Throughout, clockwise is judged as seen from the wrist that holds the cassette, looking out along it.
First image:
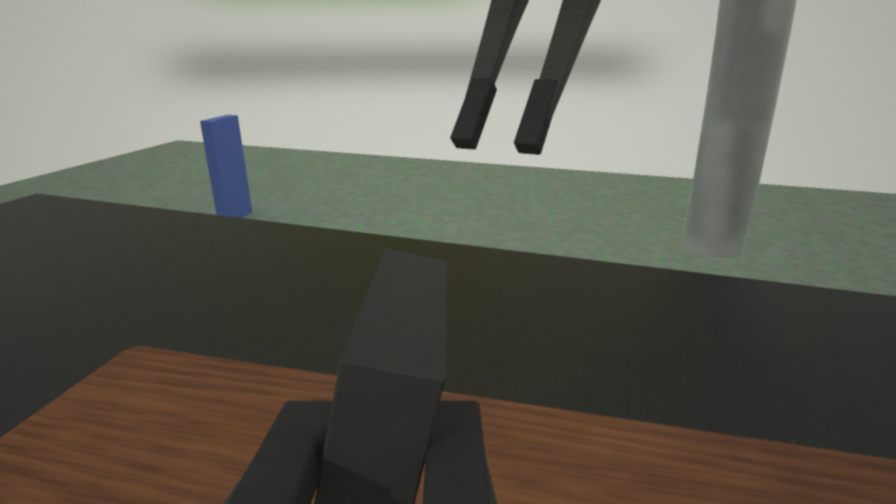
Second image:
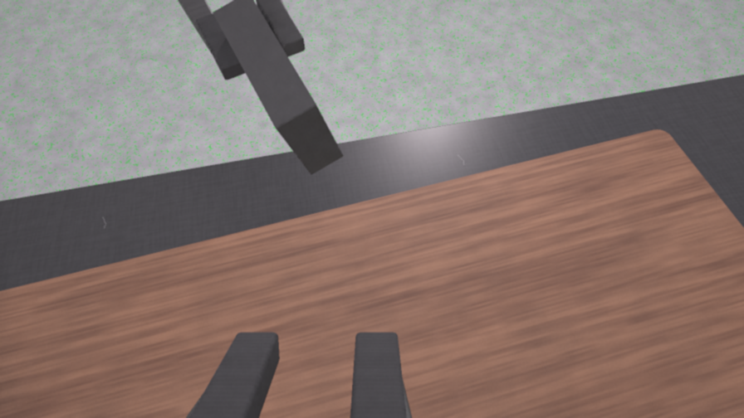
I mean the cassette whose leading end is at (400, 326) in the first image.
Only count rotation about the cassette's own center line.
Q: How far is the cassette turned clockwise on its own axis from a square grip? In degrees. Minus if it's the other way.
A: 12.4

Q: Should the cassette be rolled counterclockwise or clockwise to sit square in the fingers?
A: counterclockwise
